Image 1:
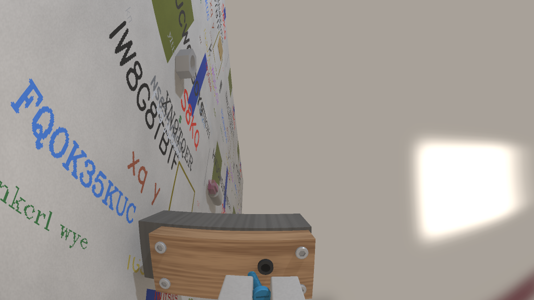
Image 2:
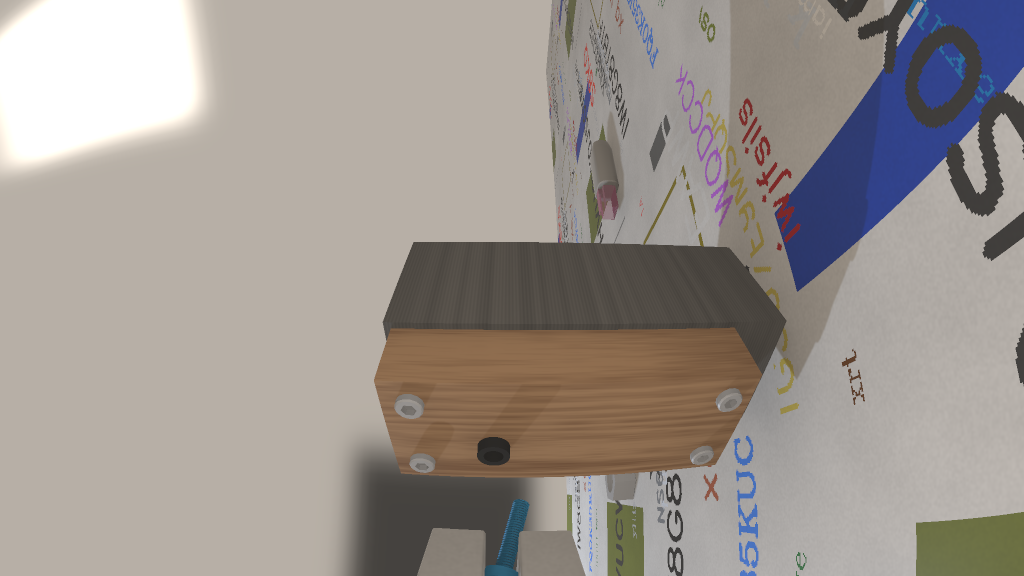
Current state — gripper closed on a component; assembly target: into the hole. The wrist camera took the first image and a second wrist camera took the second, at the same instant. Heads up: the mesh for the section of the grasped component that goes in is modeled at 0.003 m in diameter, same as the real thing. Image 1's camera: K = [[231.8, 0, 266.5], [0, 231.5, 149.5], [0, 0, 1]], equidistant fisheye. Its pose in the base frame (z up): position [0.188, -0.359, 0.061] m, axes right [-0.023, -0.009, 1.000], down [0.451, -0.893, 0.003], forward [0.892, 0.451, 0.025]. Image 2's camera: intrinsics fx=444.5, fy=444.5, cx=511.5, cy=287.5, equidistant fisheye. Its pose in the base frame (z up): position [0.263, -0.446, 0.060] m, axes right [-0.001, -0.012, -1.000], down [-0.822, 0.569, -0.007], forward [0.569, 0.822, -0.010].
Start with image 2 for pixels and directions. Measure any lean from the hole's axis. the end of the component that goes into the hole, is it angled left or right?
right
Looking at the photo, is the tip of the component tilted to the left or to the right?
To the right.
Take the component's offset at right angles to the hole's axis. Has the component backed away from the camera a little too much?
Yes
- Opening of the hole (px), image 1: (265, 268)
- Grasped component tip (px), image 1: (251, 274)
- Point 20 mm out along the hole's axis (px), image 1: (266, 293)
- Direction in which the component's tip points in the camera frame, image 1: [-0.26, 0.07, 0.96]
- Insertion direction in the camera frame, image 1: [-0.02, 0.08, 1.00]
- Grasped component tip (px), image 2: (521, 503)
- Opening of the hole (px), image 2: (493, 456)
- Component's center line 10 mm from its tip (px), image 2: (508, 552)
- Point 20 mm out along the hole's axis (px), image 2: (491, 554)
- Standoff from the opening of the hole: 9.2 mm
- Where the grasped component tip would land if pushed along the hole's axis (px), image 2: (520, 461)
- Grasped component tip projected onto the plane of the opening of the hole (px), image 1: (252, 264)
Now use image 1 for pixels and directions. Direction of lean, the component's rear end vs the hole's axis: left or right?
Right
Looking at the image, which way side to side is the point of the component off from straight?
Left
